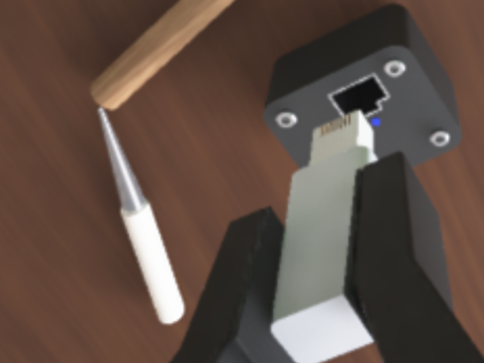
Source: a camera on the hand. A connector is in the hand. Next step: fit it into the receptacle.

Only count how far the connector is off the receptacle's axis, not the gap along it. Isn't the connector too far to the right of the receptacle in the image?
No

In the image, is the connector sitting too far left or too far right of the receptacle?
Left

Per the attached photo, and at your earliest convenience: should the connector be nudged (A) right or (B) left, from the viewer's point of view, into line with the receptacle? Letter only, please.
A
